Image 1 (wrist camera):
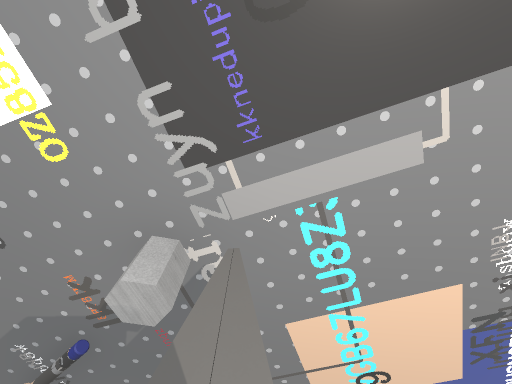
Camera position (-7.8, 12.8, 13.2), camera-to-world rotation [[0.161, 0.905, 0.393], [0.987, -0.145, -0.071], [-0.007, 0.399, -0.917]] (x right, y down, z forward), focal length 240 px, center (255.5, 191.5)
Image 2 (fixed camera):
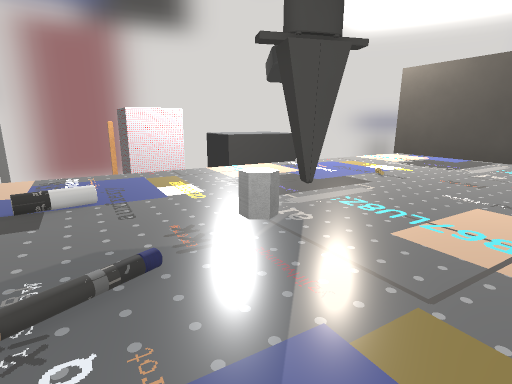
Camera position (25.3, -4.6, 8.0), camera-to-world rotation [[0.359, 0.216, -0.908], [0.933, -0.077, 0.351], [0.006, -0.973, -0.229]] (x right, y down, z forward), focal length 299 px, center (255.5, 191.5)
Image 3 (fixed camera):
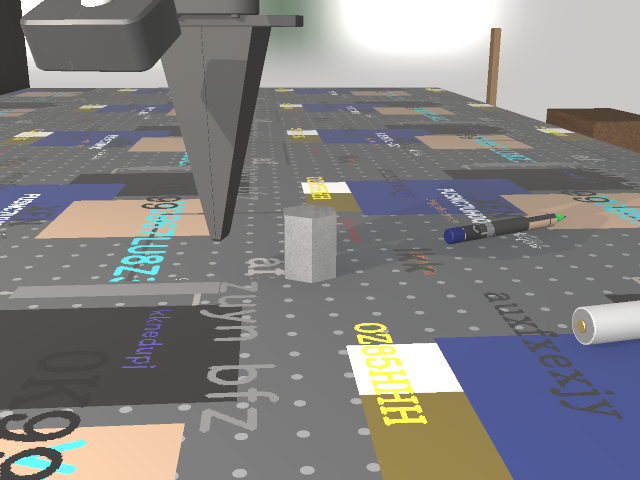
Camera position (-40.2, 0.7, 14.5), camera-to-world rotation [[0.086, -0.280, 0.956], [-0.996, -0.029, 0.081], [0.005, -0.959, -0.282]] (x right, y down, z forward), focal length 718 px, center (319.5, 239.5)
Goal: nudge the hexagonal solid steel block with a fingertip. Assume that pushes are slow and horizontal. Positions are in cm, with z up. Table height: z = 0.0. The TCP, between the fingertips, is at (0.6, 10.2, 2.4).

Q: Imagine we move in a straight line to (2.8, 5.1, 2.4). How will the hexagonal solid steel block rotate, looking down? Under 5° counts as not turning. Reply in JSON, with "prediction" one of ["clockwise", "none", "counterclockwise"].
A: {"prediction": "clockwise"}

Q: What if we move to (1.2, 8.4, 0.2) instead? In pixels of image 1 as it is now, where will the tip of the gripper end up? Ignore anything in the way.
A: (213, 247)
